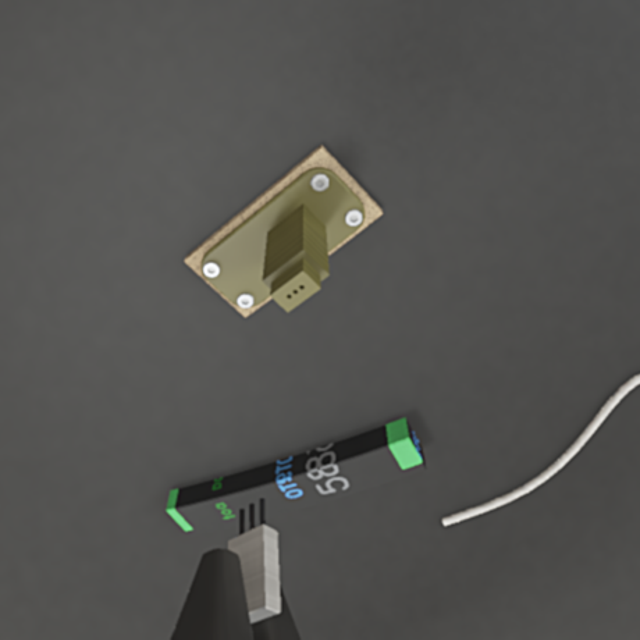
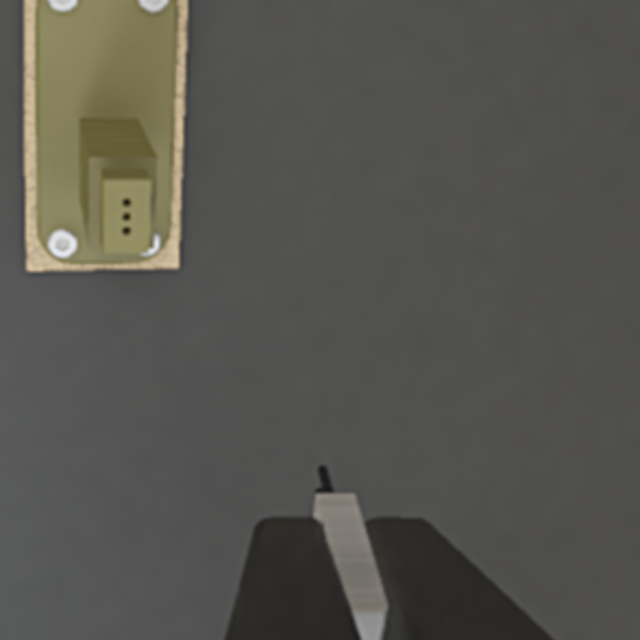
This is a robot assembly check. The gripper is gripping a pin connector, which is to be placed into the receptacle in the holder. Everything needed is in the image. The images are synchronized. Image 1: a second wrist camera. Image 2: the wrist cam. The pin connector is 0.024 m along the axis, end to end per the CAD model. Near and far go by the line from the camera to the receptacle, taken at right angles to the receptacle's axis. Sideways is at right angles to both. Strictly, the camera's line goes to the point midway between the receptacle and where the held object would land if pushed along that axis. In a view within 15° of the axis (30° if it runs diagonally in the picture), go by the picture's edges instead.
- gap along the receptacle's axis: 88 mm
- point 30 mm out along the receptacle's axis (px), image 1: (293, 353)
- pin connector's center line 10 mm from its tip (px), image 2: (334, 551)
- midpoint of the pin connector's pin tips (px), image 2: (319, 491)
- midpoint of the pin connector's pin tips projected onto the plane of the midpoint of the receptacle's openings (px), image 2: (186, 218)
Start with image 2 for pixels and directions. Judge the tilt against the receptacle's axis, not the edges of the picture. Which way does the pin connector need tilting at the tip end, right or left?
Left
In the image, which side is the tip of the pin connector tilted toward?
Right
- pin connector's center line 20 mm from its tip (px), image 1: (253, 597)
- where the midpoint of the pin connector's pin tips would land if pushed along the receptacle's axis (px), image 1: (272, 268)
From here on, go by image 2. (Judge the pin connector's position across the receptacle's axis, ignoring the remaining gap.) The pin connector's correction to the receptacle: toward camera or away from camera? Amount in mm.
Toward camera, 4 mm.
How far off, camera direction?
4 mm too far from the camera.
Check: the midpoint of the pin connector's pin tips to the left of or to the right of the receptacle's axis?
right
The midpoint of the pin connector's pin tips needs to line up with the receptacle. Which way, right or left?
left
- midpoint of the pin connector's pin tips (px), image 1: (251, 504)
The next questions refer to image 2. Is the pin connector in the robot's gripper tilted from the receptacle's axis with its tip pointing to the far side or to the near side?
far side
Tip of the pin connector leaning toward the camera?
No
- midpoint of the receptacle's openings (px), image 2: (126, 216)
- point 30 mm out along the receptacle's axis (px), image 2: (146, 278)
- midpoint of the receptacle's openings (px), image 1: (295, 292)
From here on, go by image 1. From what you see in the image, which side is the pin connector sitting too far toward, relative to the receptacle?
The left
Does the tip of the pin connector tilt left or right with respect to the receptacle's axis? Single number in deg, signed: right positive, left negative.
-5
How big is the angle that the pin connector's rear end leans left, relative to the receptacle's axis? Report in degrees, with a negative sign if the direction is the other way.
-5
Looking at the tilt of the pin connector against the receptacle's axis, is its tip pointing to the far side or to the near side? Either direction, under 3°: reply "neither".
near side
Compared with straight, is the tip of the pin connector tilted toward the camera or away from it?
The tip is tilted 5° toward the camera.
